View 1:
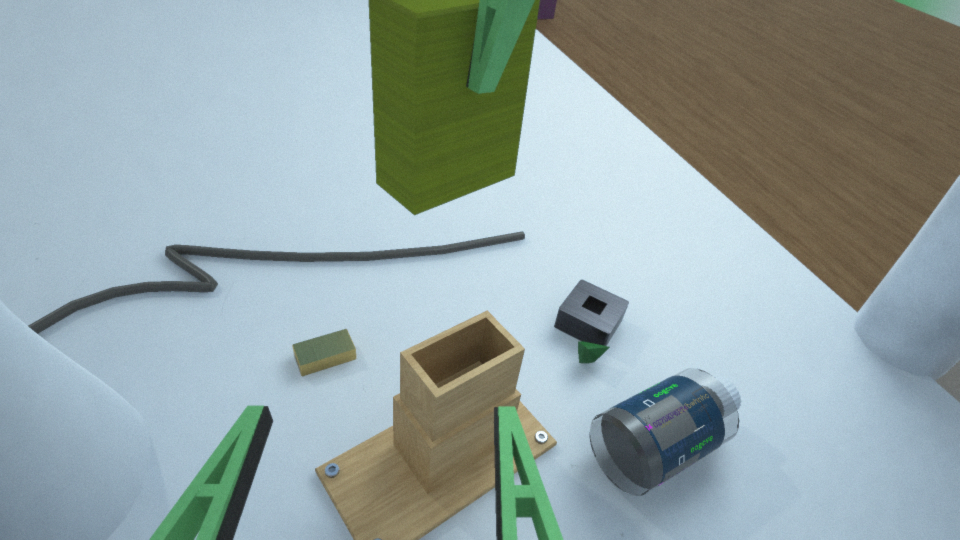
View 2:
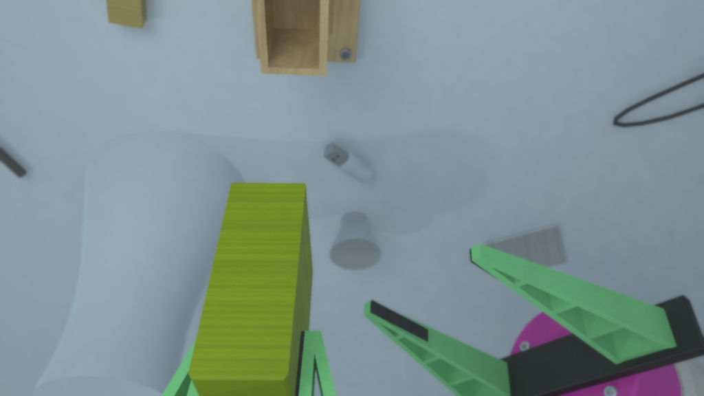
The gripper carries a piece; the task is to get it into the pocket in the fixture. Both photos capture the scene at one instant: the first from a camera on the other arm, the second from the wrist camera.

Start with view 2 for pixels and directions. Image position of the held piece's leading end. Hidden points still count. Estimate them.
(276, 228)

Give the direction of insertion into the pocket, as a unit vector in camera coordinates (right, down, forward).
[-0.02, -0.73, 0.68]

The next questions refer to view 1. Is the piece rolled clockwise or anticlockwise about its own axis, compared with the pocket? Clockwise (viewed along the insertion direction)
Anticlockwise

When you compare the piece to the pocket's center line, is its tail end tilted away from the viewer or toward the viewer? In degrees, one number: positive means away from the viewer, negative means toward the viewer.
1.2

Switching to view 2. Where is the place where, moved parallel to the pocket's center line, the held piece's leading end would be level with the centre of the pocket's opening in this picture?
(293, 57)

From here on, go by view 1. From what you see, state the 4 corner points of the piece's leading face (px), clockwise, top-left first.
(380, 186), (474, 153), (510, 177), (414, 215)

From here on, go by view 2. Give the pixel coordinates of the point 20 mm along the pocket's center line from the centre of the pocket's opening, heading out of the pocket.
(289, 55)

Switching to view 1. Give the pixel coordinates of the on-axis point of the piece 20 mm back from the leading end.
(451, 113)

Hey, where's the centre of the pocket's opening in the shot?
(463, 350)

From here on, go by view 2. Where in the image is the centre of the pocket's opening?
(292, 23)

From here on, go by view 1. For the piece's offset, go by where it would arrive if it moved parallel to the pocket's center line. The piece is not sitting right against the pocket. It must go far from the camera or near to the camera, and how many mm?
Far from the camera, by 8.3 mm.

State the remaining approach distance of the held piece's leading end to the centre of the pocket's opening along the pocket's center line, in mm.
79.9 mm

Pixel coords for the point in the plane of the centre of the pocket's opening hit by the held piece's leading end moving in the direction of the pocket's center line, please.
(434, 365)

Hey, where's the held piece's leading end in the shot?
(447, 181)
